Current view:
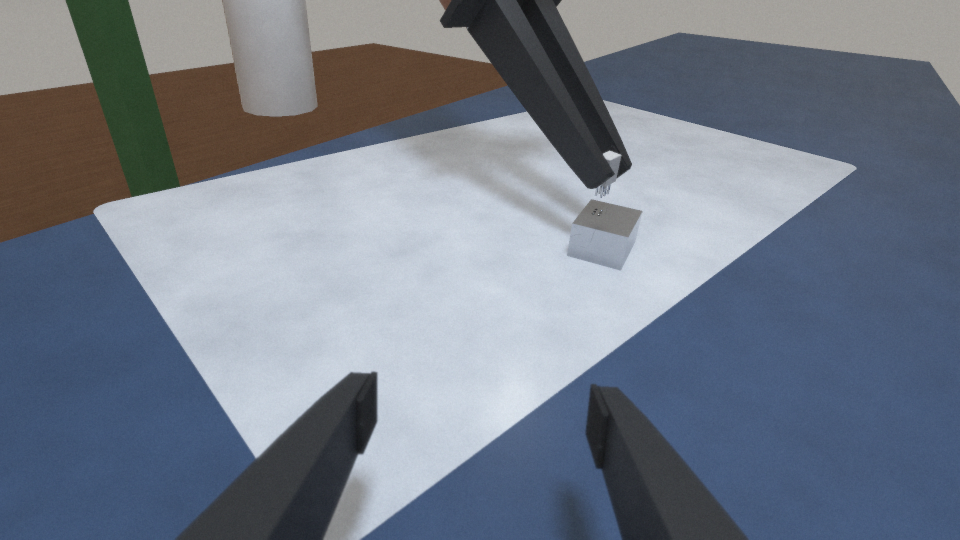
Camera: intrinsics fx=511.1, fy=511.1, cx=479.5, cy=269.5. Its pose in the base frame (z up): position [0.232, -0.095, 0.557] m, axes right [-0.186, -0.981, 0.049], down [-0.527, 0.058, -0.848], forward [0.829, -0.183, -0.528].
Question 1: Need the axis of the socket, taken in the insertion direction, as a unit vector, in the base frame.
[0.00, 0.00, -1.00]
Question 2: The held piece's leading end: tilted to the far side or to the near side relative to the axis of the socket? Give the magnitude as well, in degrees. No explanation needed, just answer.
far side, 5°
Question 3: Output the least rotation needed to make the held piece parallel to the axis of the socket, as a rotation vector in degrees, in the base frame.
[1, 4, 0]
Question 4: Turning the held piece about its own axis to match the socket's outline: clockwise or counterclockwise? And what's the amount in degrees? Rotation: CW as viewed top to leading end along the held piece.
Can't tell exactly from this view: probably between 1° counterclockwise and 34° counterclockwise. A closer look or another angle would help.
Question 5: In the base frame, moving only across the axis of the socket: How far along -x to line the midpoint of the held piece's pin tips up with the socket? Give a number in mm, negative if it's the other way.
0.0
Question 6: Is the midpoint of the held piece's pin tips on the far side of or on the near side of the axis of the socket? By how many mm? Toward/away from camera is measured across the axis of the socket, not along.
far side, 0.3 mm
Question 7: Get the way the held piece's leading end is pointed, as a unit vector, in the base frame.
[0.08, -0.02, -1.00]
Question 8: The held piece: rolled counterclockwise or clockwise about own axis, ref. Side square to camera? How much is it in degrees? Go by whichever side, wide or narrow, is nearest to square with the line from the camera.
Unclear from this view: somewhere between 53° clockwise and 20° clockwise. A closer look or another angle would help.
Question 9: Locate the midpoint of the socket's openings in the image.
(597, 212)
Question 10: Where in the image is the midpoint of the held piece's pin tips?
(601, 194)
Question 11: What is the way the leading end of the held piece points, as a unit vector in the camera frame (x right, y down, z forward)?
[-0.04, 0.80, 0.59]
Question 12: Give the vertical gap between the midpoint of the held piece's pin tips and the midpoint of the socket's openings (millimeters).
11.4 mm
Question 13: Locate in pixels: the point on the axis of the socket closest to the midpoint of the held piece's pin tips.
(600, 194)
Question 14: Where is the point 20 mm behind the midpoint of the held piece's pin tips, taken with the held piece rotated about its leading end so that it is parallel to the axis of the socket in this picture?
(607, 162)
